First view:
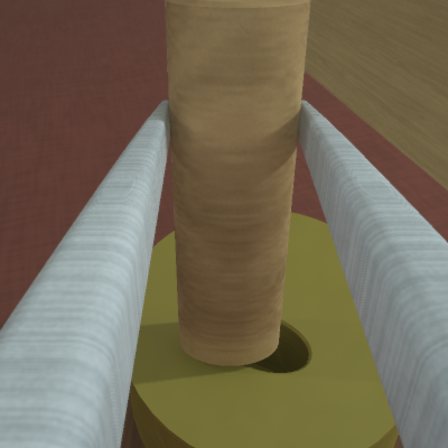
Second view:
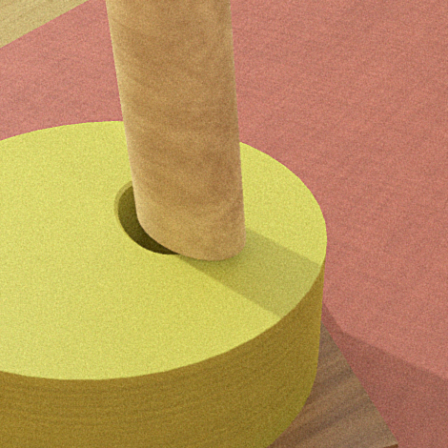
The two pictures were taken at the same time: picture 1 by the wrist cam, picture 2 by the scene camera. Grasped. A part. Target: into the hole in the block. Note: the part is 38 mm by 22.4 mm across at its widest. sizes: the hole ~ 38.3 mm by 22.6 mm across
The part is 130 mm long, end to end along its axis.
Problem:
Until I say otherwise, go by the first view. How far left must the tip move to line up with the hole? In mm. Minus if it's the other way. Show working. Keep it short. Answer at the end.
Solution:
Tip at [228, 341], hole at [259, 339]
Gap along the axis ≈ 1.0 mm
Pushed straight in, it lands at [228, 343]
Its miss has a component of 30.6 px left
Scale that way ≈ 2.6 px/mm
Offset = 30.6 / 2.6 = 11.8 mm
Answer: -11.8

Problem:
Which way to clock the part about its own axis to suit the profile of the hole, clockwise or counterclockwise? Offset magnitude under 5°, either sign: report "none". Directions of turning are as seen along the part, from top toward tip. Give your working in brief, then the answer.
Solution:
Across its tip, its midline runs from [183, 341] to [274, 341]
Matched to the hole, that would run from [187, 326] to [273, 357]
So it's rolled about 22° counterclockwise
Answer: Clockwise

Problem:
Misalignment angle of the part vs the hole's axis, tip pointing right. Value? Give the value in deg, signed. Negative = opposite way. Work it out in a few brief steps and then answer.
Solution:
Tip at [228, 341]
50 mm back along its center line: [231, 238]
If it were straight, that would be at [230, 246]
The difference has a component of 0.7 px right
At about 3.01 px/mm, that's 0.7 / 3.01 = 0.2 mm
Its top leans asin(0.2 / 50) = 0° that way
Answer: 0

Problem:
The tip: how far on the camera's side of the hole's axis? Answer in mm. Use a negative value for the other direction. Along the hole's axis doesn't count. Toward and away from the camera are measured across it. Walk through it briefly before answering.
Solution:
The first view: tip at [228, 341], hole at [259, 339]
The second view: tip at [190, 227], hole at [160, 213]
Let g be the gap along the axis, d the offset away from the first view's camera, and s the offset to the right in the first view
s ≈ -11.8 mm
In the first view it looks -2.0 mm out along the axis: 0.57 g + 0.82 d + 0.04 s = -2.0
In the second view it looks -4.1 mm out along the axis: 0.83 g - 0.28 d + 0.48 s = -4.1
Solving: g = 1.0 mm, d = -2.6 mm
Answer: 2.6

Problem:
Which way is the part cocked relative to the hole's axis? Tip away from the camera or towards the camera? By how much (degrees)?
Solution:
Towards, 5°

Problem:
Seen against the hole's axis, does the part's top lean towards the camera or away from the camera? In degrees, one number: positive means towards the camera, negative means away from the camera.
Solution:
-5
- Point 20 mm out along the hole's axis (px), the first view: [261, 305]
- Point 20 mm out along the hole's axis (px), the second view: [157, 151]
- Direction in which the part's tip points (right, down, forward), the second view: [0.07, 0.76, 0.64]
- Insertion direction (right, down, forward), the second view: [0.00, 0.79, 0.61]
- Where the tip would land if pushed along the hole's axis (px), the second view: [190, 230]

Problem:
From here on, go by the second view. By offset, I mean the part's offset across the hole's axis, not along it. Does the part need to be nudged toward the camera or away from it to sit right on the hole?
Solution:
Away from it

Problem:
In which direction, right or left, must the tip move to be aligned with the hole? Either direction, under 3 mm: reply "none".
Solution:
Left
